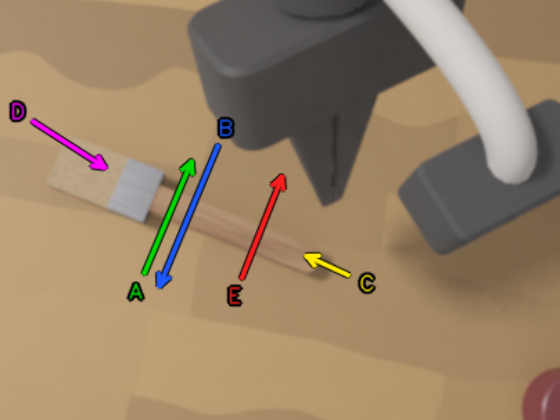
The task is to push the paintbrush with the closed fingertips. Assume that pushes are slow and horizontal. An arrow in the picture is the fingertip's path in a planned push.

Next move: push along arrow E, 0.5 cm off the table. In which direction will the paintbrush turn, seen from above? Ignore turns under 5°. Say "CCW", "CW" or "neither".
CCW
